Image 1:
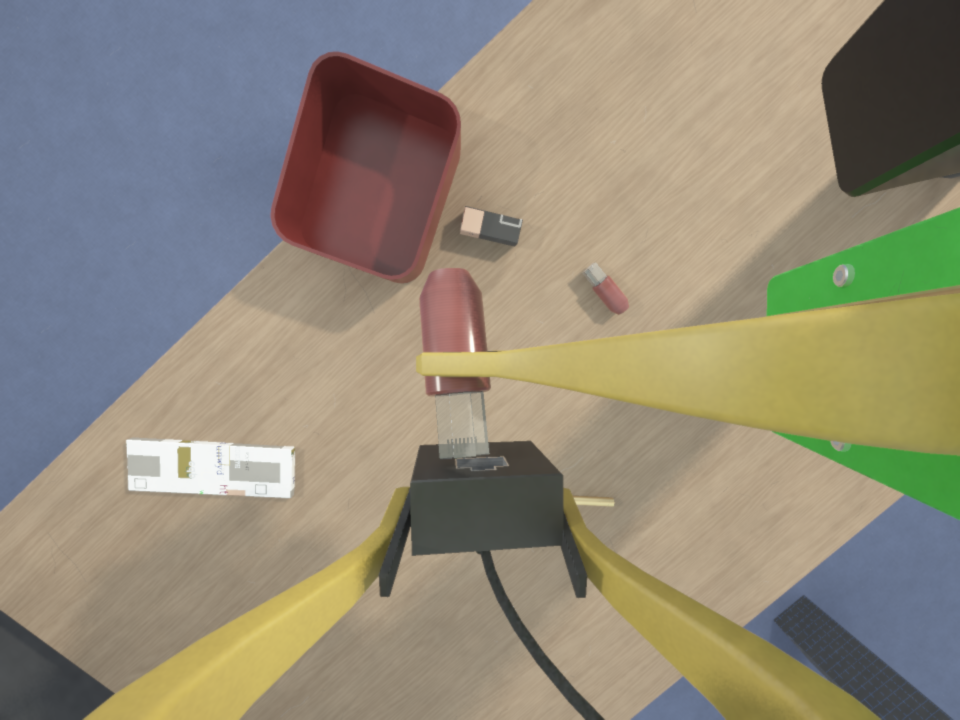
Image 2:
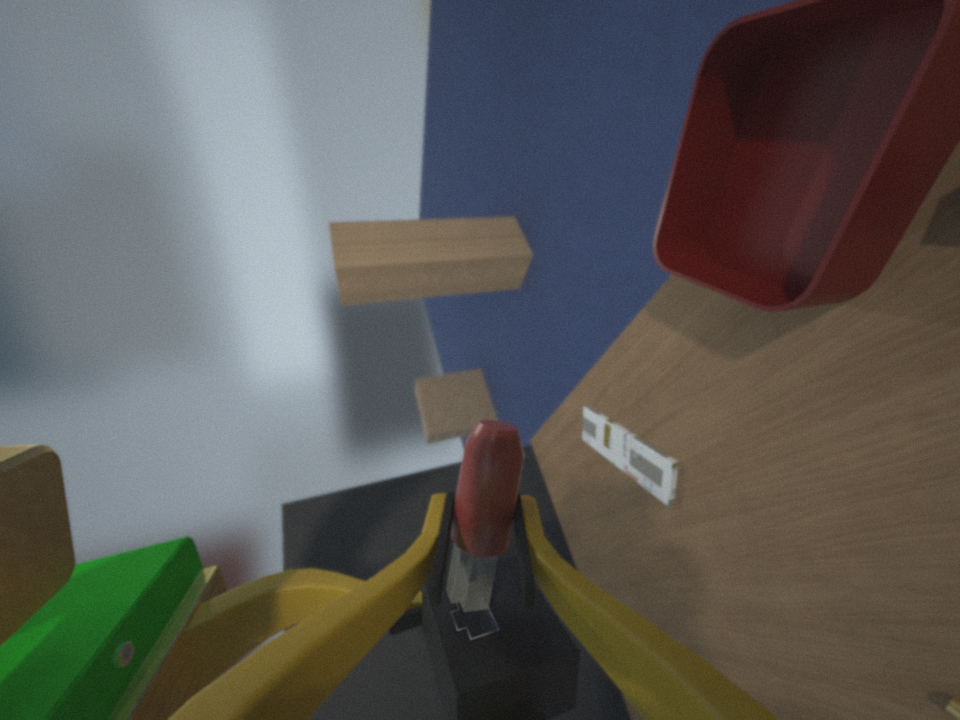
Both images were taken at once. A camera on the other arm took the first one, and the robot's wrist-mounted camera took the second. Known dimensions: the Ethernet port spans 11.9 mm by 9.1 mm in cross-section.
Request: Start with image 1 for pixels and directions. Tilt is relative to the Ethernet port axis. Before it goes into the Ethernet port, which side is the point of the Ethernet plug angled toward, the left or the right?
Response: It's angled toward the right.

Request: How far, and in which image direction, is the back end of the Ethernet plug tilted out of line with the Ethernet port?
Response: 4° to the left

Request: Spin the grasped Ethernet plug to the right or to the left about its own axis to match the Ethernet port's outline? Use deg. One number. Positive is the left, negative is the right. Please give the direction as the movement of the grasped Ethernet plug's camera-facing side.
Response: 1

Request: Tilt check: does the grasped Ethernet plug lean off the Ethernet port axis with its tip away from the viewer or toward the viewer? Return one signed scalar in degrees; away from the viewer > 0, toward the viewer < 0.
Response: -11

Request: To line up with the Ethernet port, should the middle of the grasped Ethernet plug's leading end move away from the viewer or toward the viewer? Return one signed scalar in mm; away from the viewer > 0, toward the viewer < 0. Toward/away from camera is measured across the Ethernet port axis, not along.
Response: 1.0

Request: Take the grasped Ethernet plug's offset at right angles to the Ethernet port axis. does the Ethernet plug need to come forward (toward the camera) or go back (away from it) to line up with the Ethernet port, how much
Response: back, 1.0 mm
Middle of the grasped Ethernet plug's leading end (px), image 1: (463, 455)
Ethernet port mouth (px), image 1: (481, 462)
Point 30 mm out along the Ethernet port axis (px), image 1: (479, 339)
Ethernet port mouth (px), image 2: (476, 614)
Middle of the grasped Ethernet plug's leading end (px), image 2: (468, 595)
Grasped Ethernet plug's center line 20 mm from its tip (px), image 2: (481, 521)
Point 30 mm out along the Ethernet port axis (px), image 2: (478, 505)
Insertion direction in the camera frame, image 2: [-0.02, 0.99, 0.17]
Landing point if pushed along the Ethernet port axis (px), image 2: (468, 602)
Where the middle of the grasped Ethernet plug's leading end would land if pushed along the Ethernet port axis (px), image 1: (464, 464)

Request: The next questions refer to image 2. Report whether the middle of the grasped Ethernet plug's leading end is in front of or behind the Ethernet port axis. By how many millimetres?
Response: 3.7 mm behind

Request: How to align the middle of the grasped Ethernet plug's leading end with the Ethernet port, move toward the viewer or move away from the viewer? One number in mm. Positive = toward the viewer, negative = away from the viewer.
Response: 3.7

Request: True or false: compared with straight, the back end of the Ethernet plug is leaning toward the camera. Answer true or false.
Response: false
